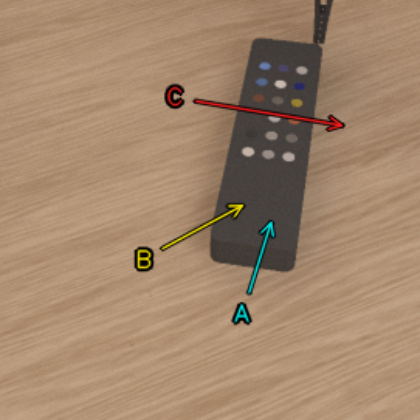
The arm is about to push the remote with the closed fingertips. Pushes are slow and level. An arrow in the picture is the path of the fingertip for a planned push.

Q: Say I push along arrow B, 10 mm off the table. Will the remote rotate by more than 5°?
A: Yes.
